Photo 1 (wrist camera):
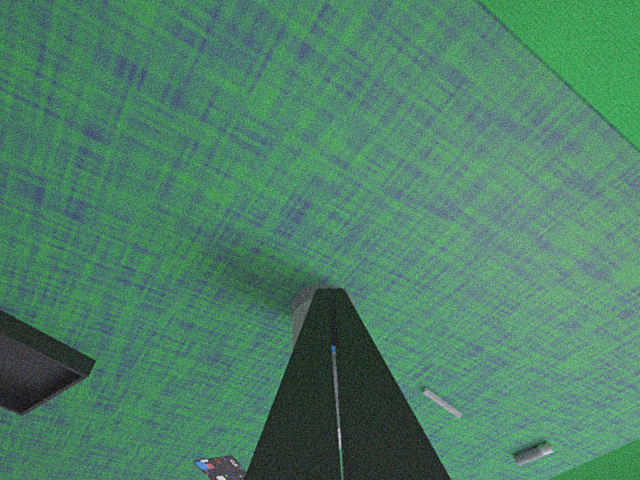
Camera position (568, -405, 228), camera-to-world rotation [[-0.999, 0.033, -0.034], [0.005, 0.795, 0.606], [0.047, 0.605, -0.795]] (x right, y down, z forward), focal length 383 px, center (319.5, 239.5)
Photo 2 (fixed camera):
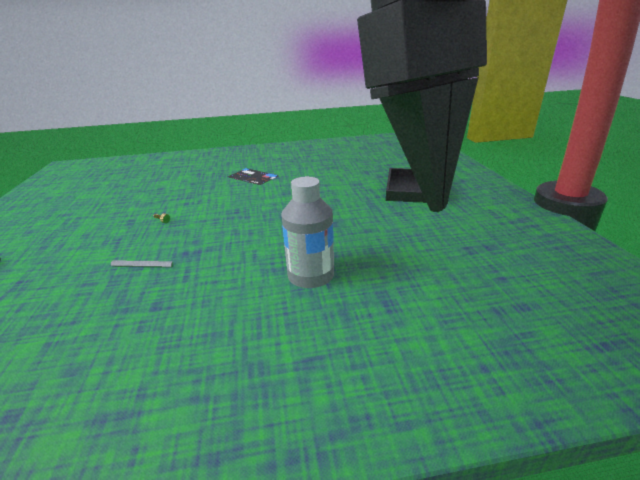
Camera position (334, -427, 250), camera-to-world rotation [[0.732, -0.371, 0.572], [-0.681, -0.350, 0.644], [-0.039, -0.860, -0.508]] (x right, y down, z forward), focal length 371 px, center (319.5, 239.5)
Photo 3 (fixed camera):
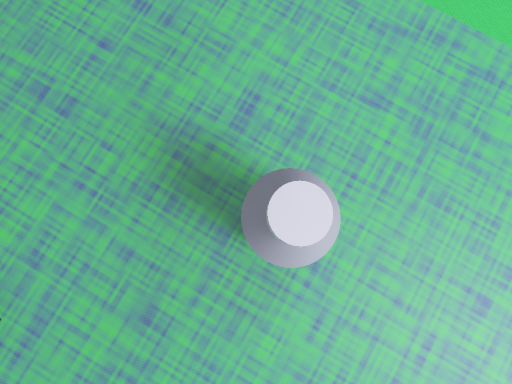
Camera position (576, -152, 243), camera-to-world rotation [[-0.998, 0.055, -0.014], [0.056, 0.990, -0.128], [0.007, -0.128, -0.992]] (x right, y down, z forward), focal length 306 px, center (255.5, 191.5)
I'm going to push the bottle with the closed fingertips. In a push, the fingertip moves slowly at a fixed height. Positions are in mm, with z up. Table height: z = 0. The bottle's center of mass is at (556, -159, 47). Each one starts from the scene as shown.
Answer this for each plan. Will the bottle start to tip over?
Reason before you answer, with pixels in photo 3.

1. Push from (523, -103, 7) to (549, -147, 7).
Center of mass: (284, 219)
Path: (329, 293) to (289, 236)
The push is 7 mm up, and the edge of the base is 27 mm past the center of mass.
Tipping takes table friction over about 3.9, and most tables have less.
Answer: No.

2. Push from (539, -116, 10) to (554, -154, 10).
Center of mass: (284, 219)
Path: (307, 277) to (283, 228)
The push is 10 mm up, and the edge of the base is 27 mm past the center of mass.
Tipping takes table friction over about 2.7, and most tables have less.
Answer: No.
